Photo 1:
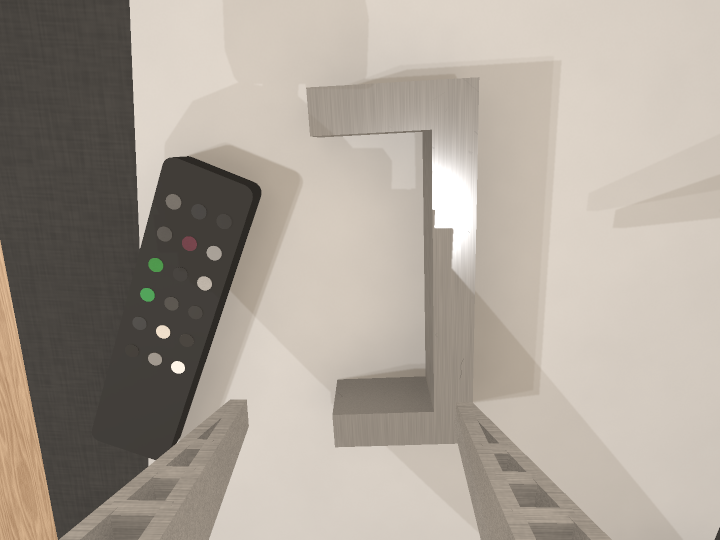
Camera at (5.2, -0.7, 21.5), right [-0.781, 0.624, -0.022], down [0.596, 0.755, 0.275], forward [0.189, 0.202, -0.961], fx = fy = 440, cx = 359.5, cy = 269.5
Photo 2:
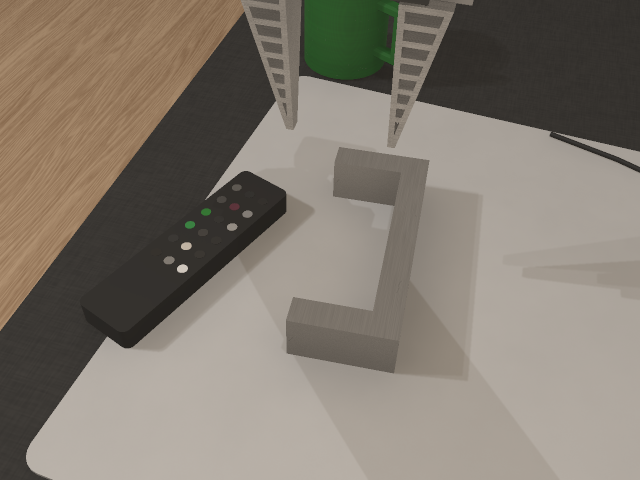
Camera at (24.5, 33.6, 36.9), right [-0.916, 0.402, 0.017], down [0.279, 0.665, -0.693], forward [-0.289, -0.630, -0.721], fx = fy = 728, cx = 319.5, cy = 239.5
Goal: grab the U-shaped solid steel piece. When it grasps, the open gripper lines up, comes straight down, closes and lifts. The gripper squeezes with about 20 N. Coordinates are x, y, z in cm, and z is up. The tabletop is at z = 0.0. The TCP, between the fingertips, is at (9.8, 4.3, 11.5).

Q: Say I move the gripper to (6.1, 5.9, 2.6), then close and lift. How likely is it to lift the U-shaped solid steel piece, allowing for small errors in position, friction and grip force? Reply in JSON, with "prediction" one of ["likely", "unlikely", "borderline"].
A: {"prediction": "borderline"}

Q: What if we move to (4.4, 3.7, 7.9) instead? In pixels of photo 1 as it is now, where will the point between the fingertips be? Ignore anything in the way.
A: (479, 240)

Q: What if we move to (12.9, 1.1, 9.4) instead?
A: (210, 356)
